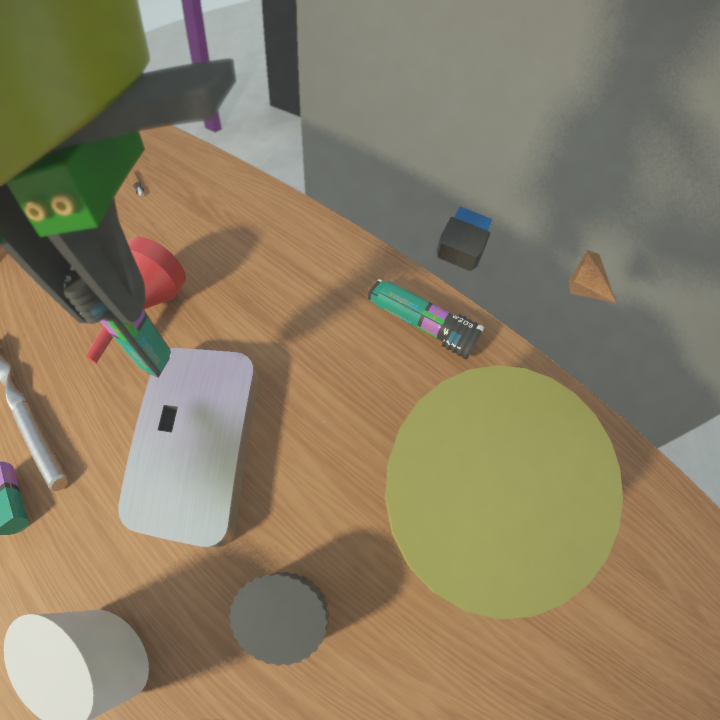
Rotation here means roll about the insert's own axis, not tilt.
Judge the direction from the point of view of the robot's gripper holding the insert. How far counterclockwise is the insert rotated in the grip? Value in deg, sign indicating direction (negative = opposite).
-19
